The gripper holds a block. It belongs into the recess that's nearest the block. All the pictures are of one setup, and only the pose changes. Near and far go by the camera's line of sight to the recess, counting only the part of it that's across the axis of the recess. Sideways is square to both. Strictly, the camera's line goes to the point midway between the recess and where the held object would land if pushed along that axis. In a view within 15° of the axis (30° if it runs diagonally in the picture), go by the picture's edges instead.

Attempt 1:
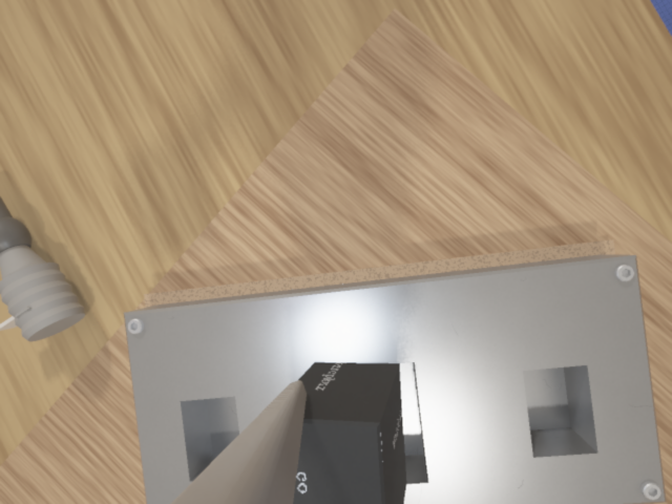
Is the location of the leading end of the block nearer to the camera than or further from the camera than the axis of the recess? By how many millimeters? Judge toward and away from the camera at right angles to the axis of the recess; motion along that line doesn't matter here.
3 mm nearer

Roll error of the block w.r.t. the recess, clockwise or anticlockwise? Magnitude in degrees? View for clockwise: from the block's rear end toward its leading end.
4° clockwise

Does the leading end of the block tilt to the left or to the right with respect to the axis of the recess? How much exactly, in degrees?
8° right

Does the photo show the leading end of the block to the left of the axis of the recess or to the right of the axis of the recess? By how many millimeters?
7 mm left

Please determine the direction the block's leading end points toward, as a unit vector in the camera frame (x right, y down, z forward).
[0.24, -0.09, 0.97]

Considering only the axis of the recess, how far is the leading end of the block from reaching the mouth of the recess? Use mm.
6 mm

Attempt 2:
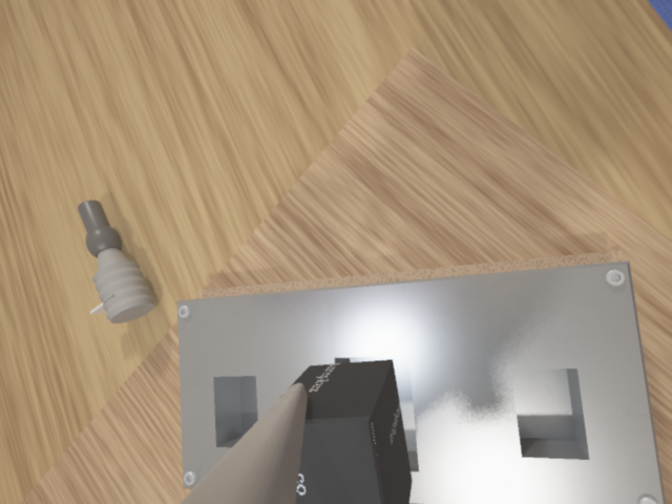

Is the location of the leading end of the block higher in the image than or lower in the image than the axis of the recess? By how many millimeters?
3 mm higher

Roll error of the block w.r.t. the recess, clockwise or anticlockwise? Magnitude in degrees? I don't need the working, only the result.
2° anticlockwise

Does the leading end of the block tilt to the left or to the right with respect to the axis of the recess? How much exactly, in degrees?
3° left

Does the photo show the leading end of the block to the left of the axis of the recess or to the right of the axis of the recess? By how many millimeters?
0 mm

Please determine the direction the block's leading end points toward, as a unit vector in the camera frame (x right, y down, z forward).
[0.24, -0.09, 0.97]

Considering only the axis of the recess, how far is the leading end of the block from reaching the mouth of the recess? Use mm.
21 mm

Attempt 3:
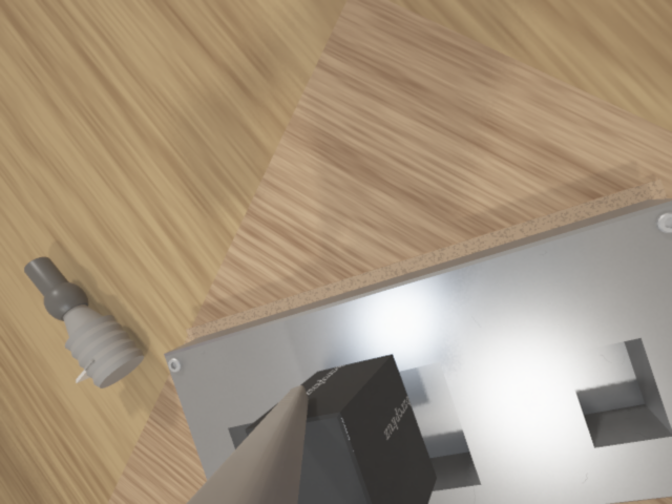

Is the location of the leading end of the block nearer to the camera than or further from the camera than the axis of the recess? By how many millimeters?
0 mm

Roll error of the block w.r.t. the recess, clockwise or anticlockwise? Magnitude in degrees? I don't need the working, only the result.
1° anticlockwise

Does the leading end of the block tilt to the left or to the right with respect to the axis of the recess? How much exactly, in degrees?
7° right

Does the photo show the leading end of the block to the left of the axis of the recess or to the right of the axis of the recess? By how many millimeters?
14 mm left

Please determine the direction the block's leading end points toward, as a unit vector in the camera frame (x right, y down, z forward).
[0.40, -0.12, 0.91]

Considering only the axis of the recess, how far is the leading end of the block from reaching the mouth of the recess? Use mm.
5 mm

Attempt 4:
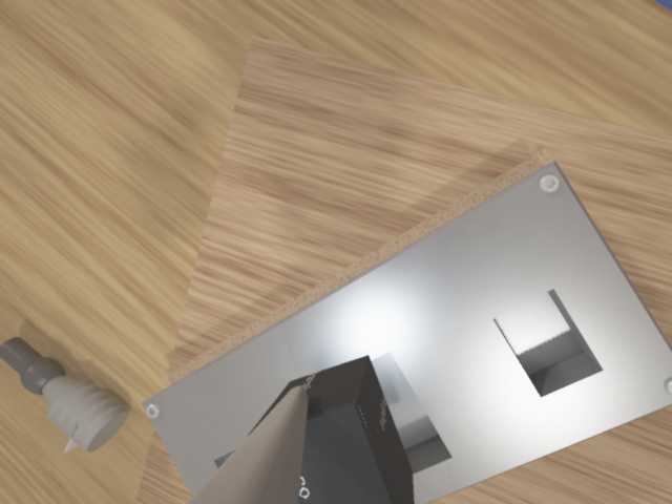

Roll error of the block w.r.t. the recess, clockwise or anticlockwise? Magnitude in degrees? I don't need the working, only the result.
10° clockwise

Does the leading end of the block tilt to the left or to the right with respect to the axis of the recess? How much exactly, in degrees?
5° left

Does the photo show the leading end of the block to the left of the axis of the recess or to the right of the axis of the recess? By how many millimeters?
11 mm left

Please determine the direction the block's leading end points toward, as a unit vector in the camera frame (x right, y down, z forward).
[0.13, -0.03, 0.99]

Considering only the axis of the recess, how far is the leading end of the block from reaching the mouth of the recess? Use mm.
9 mm

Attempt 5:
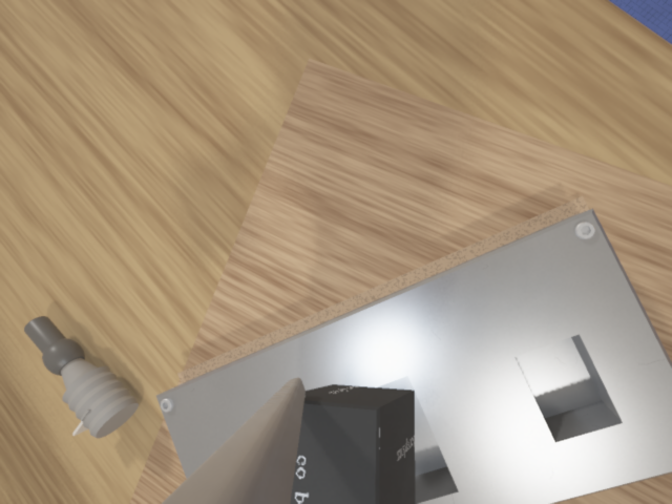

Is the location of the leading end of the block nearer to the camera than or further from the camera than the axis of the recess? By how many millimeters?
0 mm

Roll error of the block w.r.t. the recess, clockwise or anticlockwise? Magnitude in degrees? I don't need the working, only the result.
22° clockwise

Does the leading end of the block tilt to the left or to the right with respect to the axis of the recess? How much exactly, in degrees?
9° right

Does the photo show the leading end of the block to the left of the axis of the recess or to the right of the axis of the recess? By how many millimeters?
6 mm left

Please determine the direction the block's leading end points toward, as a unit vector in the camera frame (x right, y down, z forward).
[0.36, 0.19, 0.91]

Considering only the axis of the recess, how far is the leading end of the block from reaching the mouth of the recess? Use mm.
12 mm

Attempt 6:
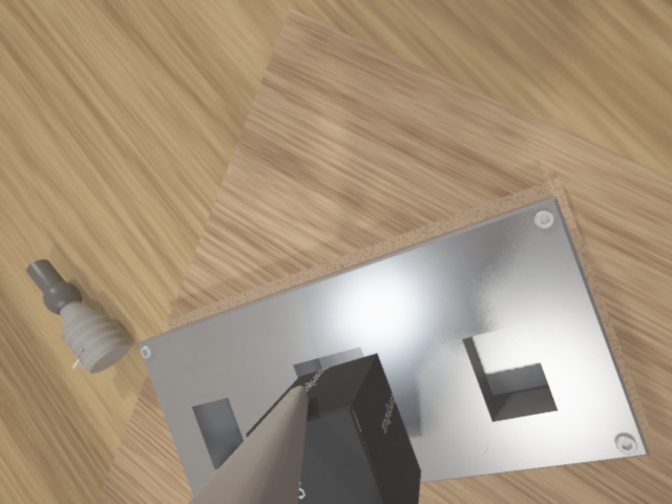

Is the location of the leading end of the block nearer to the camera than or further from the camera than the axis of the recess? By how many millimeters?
9 mm nearer

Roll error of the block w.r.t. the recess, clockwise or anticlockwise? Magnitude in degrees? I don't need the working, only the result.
0°

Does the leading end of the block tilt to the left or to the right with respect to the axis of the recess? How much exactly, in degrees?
4° left

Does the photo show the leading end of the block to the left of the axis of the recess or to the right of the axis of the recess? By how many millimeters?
7 mm right

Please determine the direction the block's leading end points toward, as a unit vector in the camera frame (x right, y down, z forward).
[0.23, -0.08, 0.97]

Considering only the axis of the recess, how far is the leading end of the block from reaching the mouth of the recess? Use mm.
14 mm

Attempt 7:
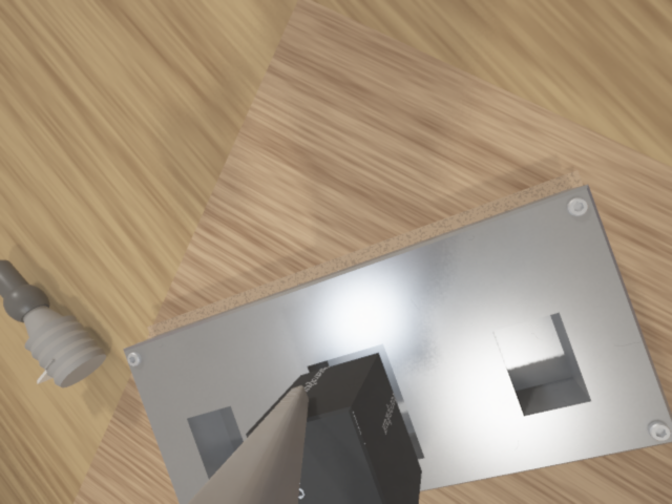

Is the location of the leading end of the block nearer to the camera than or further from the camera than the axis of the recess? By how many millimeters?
0 mm

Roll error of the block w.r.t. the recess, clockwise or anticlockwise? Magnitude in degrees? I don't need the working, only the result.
0°

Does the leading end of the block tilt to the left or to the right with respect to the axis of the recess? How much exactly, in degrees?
0°

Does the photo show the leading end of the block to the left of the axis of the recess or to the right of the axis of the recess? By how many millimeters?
0 mm

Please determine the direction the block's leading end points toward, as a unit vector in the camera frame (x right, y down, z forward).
[0.24, -0.09, 0.97]

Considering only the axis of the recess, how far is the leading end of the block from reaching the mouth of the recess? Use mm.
8 mm

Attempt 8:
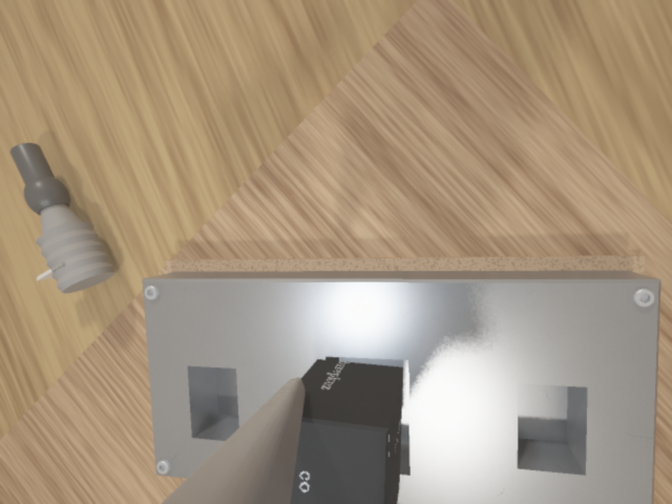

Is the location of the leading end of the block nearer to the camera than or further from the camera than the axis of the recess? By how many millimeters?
1 mm nearer

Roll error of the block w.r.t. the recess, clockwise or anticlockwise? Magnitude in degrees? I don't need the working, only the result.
3° clockwise

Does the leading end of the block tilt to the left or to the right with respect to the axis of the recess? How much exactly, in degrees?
0°

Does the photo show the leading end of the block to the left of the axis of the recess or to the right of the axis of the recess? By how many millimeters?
2 mm left

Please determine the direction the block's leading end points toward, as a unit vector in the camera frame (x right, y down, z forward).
[0.22, -0.09, 0.97]

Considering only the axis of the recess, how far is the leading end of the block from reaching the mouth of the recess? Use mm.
9 mm
